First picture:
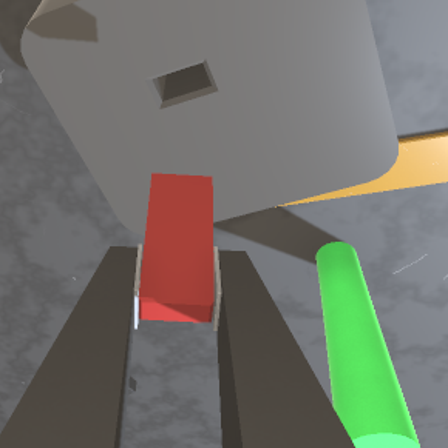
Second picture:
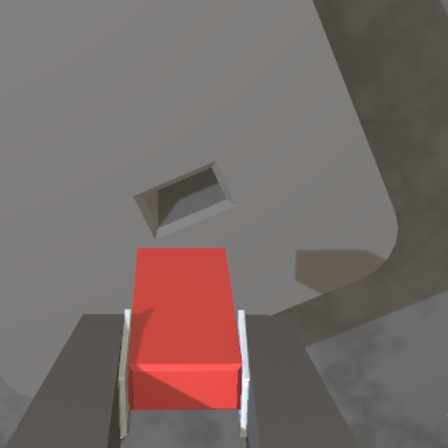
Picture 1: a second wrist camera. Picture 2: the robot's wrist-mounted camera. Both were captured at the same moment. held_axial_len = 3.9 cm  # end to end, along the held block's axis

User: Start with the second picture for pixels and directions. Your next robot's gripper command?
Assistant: Tilt the held block's rear end 3.2° further from the camera, pivoting on its tip. Roll it 24.5° anticlockwise, as seen from its rear end. Move the held block 0.18 cm to the right and 0.59 cm further from the camera. Then slide it straight in.
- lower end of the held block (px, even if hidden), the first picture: [181, 183]
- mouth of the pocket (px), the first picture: [181, 85]
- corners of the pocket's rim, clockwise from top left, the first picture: [151, 81], [202, 65], [212, 88], [161, 104]
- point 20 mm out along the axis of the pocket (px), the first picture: [178, 120]
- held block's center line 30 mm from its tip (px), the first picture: [177, 276]
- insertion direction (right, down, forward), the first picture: [0.04, -0.58, 0.82]
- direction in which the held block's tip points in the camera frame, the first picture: [0.02, -0.62, 0.78]
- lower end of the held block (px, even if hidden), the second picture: [181, 265]
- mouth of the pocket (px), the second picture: [185, 200]
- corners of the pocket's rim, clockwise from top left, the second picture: [142, 199], [212, 170], [227, 202], [158, 231]
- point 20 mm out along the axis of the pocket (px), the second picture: [188, 242]
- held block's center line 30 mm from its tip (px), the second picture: [184, 354]
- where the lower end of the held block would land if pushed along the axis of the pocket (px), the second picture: [174, 176]
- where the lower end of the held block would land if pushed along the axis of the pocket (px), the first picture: [188, 101]
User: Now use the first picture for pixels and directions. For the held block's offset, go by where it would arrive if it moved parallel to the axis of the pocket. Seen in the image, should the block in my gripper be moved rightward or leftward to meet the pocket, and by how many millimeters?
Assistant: Leftward, 2.4 mm
